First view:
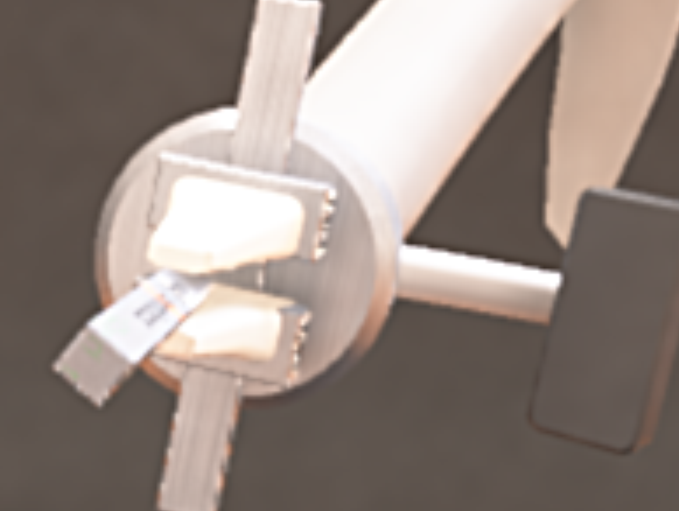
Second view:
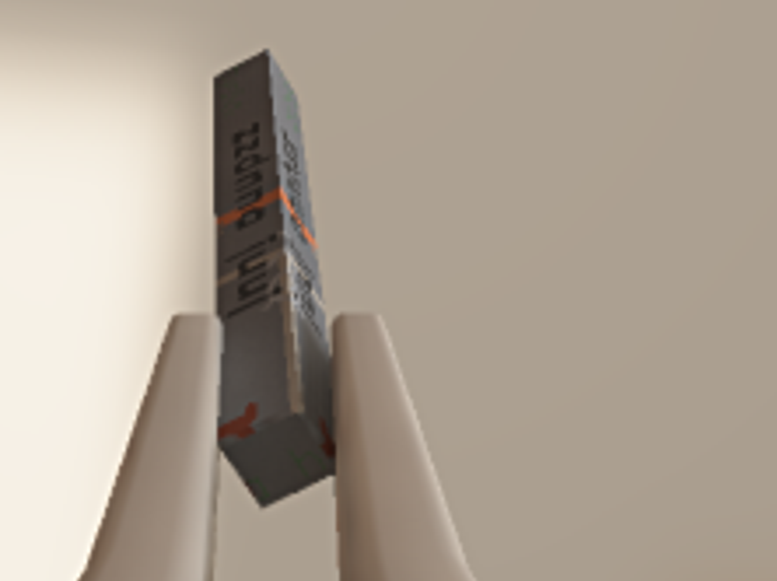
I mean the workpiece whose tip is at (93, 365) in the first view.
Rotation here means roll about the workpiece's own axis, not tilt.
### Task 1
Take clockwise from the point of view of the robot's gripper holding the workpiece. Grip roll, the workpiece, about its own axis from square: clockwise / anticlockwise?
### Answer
anticlockwise
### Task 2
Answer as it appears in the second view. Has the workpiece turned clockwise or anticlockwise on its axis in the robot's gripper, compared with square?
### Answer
anticlockwise
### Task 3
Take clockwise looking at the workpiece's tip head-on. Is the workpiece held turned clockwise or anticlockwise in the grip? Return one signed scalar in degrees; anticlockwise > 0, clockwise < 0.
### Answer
-29
